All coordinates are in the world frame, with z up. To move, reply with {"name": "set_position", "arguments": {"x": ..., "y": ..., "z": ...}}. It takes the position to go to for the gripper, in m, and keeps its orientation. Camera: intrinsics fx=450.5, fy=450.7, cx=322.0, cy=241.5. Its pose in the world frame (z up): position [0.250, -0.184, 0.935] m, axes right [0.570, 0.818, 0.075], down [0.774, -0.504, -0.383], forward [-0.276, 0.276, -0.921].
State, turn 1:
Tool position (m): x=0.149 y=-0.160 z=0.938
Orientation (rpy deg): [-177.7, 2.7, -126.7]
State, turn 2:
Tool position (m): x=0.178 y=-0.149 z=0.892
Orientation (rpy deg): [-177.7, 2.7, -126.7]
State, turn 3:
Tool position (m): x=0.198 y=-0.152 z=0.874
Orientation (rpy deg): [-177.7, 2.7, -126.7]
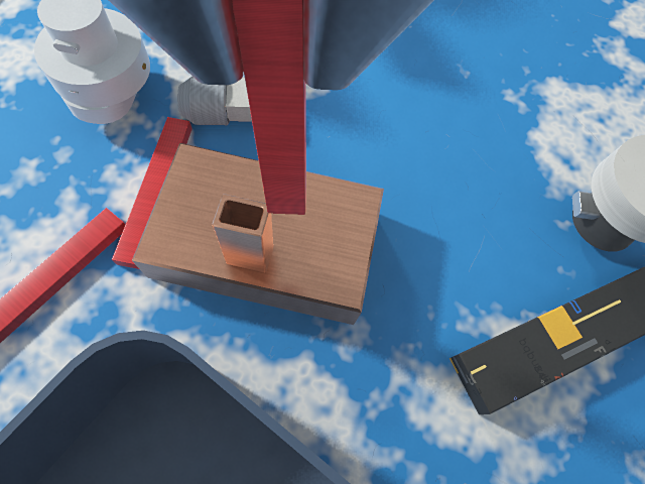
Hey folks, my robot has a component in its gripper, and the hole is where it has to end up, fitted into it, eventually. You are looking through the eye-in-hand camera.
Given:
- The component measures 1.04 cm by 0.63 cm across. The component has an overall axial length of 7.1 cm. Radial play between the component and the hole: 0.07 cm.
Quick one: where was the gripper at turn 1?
x=0.149 y=-0.160 z=0.938

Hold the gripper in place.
{"name": "set_position", "arguments": {"x": 0.198, "y": -0.152, "z": 0.874}}
